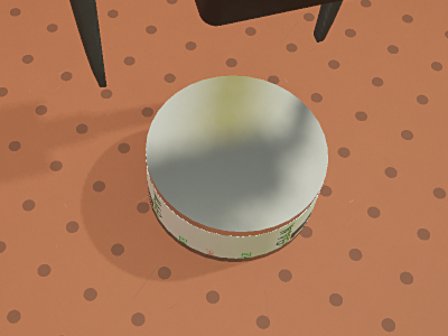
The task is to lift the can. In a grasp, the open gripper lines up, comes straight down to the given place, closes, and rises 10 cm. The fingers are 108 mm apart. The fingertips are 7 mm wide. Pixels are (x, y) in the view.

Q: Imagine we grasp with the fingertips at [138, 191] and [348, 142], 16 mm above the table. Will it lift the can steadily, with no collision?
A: Yes.
